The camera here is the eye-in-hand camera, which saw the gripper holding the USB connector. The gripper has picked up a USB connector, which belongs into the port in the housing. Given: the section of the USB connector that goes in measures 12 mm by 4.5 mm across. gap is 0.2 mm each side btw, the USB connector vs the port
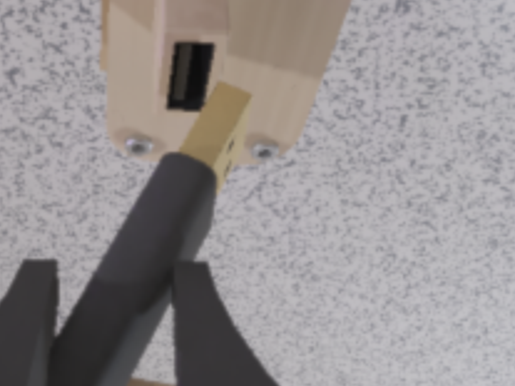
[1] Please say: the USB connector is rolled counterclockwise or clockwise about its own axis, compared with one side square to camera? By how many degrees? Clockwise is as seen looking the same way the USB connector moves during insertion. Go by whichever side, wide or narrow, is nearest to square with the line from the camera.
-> counterclockwise, 12°
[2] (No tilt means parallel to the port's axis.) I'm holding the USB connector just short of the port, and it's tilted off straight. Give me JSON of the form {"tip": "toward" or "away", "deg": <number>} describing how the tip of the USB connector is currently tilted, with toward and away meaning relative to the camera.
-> {"tip": "toward", "deg": 2}
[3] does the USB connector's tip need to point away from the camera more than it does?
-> yes
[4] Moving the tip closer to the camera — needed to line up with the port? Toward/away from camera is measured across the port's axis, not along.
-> yes
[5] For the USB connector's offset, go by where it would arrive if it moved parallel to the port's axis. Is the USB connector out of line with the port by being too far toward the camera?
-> No
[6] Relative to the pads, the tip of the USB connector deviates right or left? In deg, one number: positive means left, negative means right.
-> -27
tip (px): (231, 115)
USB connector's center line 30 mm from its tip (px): (119, 316)
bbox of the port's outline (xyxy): [165, 40, 216, 112]
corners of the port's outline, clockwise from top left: (174, 40), (216, 42), (203, 112), (165, 110)
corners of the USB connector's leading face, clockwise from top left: (218, 78), (253, 92), (243, 148), (212, 135)
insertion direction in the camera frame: [0.00, -0.88, 0.47]
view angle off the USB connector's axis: 56°
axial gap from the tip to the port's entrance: 3.2 mm
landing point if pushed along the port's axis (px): (230, 95)
